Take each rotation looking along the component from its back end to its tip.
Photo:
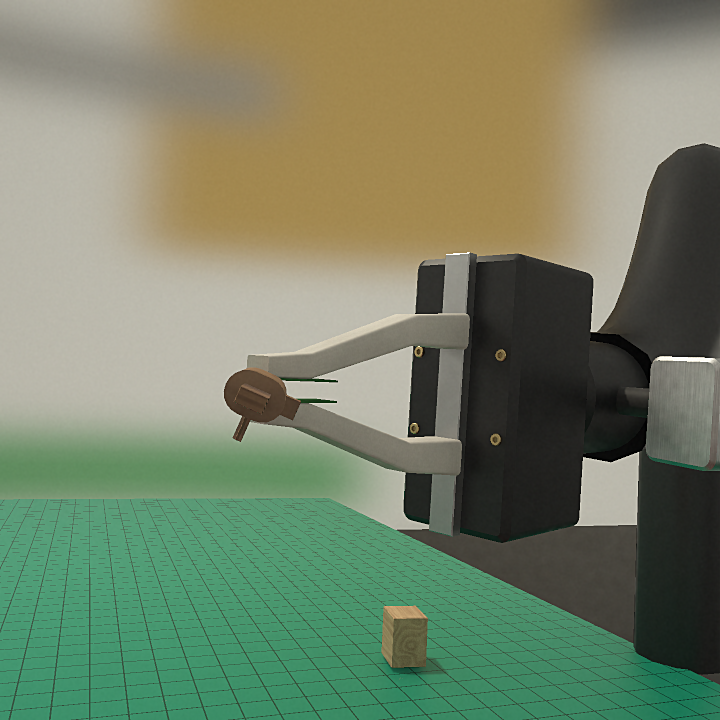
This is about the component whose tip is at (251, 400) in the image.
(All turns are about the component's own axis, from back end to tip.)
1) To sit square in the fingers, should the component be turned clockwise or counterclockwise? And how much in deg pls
clockwise, 20.4°
